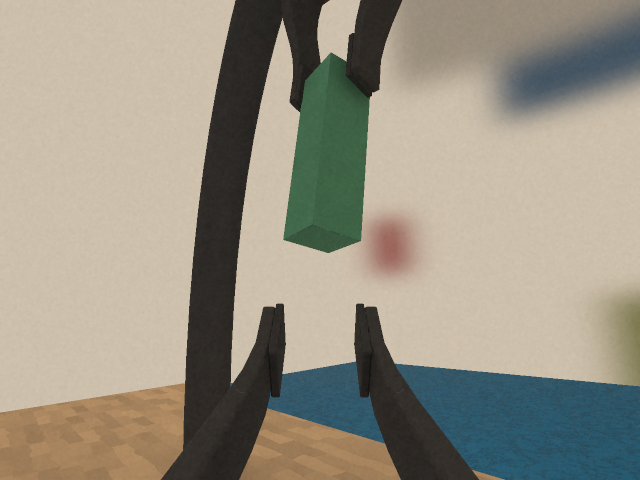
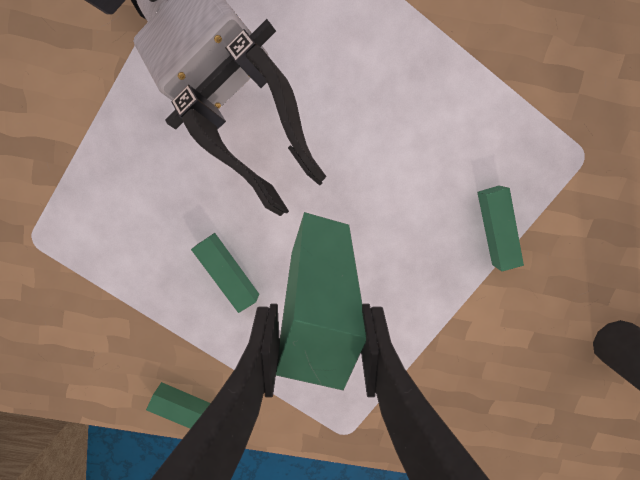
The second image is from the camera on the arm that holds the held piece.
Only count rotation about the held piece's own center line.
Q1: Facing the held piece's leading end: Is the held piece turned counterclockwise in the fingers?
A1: yes
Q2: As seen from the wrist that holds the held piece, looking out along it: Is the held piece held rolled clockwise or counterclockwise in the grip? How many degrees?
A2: clockwise, 17 degrees
